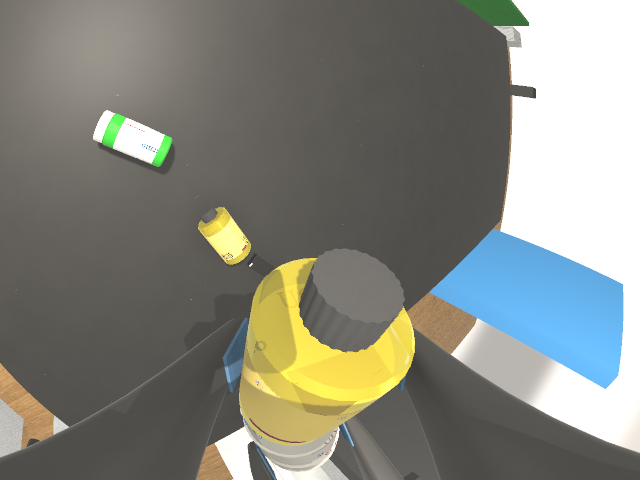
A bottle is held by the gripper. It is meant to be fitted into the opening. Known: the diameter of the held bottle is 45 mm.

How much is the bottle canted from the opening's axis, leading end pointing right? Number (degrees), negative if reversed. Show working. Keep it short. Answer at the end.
Leading end at (288, 399)
50 mm back along its center line: (320, 349)
If it were straight, that would be at (274, 341)
The difference has a component of 42.4 px right
At about 3.27 px/mm, that's 42.4 / 3.27 = 13.0 mm
Its rear end leans asin(13.0 / 50) = 15° that way, so its leading end points left
=> -15
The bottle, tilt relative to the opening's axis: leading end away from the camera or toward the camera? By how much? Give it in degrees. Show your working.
Leading end at (288, 399)
50 mm back along its center line: (320, 349)
If it were straight, that would be at (274, 341)
The difference has a component of 14.9 px toward the camera
At about 2.74 px/mm, that's 14.9 / 2.74 = 5.4 mm
Its rear end leans asin(5.4 / 50) = 6° that way, so its leading end points away from the camera
=> Away, 6°
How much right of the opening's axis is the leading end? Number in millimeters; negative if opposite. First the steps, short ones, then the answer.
Leading end at (288, 399), opening at (291, 410)
Gap along the axis ≈ 15.2 mm
Pushed straight in, it lands at (291, 409)
Its miss has a component of 0.3 px right
Scale that way ≈ 1.99 px/mm
Offset = 0.3 / 1.99 = 0.2 mm
=> 0.2
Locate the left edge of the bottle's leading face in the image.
(243, 404)
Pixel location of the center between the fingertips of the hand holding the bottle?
(315, 334)
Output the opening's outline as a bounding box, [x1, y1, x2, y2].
[245, 370, 338, 454]
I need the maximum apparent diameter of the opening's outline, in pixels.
93 px
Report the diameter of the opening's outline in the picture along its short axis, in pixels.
84 px
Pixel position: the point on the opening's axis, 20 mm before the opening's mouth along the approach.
(287, 396)
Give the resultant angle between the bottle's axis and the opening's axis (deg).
16°
